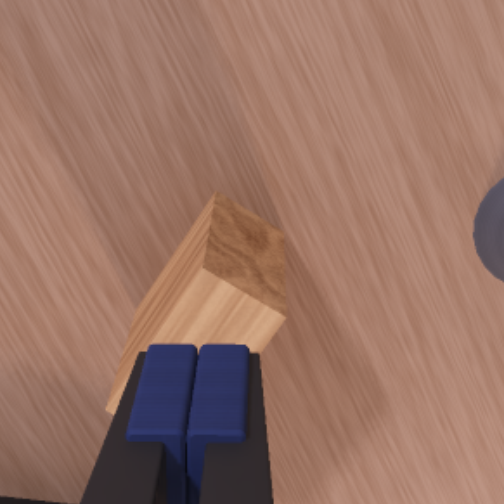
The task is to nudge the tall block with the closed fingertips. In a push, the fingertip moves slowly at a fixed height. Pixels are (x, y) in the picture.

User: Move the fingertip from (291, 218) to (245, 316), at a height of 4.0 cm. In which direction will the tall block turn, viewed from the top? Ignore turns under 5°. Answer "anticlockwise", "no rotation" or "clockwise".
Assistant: clockwise
